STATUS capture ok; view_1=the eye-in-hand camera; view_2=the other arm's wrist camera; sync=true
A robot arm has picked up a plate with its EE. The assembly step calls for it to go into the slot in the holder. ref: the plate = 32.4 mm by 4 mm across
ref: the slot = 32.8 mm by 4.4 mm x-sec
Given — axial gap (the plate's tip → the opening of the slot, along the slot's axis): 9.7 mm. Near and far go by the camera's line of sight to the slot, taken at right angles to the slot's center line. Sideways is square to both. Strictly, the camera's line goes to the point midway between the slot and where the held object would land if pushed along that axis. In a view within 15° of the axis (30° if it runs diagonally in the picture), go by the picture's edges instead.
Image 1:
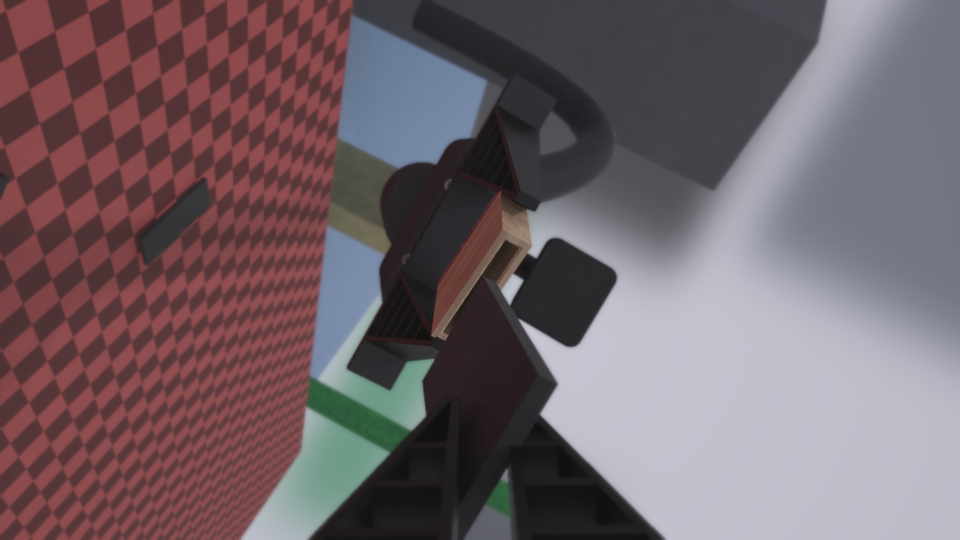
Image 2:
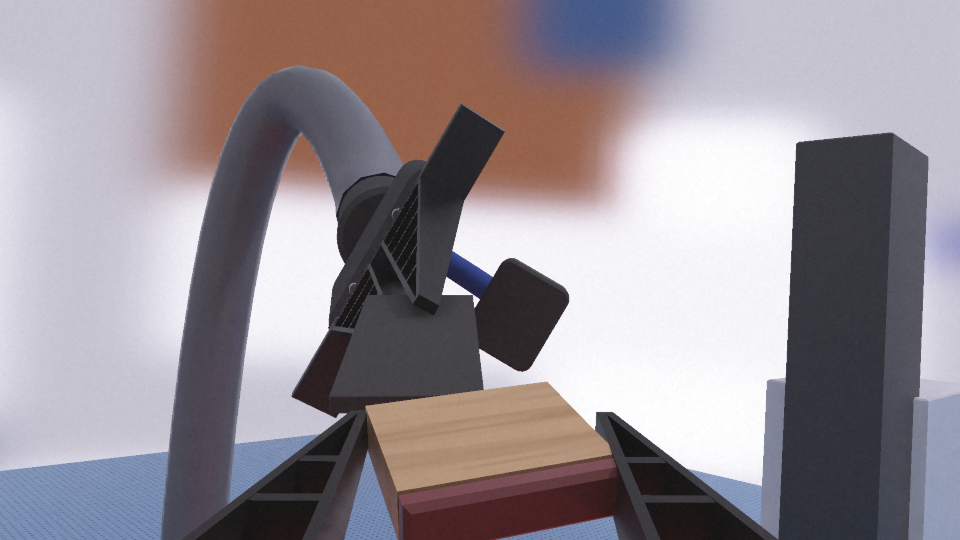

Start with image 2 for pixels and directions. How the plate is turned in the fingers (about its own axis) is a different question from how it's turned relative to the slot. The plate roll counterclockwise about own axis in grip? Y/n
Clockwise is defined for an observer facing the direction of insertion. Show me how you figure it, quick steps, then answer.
Across its tip, its midline runs from x=329, y=405 to x=484, y=403
Square in the fingers, that would run from x=338, y=368 to x=473, y=439
So it's rolled about 31° clockwise
Final answer: no

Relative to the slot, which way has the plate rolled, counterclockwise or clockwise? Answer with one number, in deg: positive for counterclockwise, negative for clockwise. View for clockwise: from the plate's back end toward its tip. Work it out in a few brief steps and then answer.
Across its tip, its midline runs from x=329, y=405 to x=484, y=403
Matched to the slot, that would run from x=329, y=406 to x=484, y=403
So it's rolled about 1° counterclockwise
Final answer: 1

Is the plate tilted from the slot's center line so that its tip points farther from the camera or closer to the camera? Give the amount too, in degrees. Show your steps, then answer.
Tip at x=407, y=404
50 mm back along its center line: x=417, y=326
If it were straight, that would be at x=368, y=326
The difference has a component of 21.6 px farther from the camera
At about 3.37 px/mm, that's 21.6 / 3.37 = 6.4 mm
Its back end leans asin(6.4 / 50) = 7° that way, so its tip points closer to the camera
Final answer: 7° closer

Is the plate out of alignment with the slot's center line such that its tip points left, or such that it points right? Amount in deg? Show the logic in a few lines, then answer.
Tip at x=407, y=404
50 mm back along its center line: x=417, y=326
If it were straight, that would be at x=368, y=326
The difference has a component of 42.7 px right
At about 3.68 px/mm, that's 42.7 / 3.68 = 11.6 mm
Its back end leans asin(11.6 / 50) = 13° that way, so its tip points left
Final answer: 13° left

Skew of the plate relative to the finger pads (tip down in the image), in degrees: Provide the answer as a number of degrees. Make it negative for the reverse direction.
7

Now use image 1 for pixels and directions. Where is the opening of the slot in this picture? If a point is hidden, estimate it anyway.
x=480, y=292

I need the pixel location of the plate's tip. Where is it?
x=458, y=332

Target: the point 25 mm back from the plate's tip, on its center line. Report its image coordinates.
x=468, y=363

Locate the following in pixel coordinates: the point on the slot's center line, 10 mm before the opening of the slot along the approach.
x=479, y=310

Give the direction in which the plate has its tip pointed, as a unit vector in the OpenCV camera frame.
[-0.12, -0.21, 0.97]

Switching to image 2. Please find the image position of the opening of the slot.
x=459, y=414

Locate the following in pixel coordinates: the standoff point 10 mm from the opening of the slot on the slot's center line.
x=446, y=393

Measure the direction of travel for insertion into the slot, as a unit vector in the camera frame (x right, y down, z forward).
[0.31, 0.26, -0.92]

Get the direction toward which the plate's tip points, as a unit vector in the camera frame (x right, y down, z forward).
[0.04, 0.25, -0.97]

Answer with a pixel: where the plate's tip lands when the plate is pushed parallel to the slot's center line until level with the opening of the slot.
x=417, y=425

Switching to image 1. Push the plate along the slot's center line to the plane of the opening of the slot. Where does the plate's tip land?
x=459, y=314
